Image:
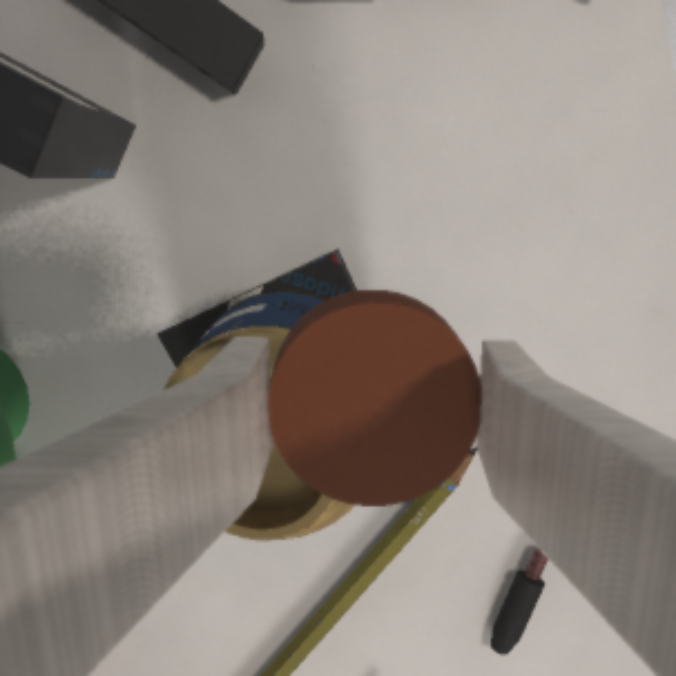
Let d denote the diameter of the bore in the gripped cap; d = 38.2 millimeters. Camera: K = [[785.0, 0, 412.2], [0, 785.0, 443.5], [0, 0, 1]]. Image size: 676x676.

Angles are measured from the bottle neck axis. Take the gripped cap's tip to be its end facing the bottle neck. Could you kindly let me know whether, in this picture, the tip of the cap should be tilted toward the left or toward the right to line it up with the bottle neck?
The tip should be tilted toward the right.
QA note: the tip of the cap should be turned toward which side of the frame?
Right
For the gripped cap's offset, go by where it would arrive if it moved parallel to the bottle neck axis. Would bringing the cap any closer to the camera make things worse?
Yes
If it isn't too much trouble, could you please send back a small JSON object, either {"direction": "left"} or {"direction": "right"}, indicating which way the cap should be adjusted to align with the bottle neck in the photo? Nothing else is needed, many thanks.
{"direction": "left"}
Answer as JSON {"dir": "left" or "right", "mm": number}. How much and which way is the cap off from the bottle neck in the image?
{"dir": "right", "mm": 20}
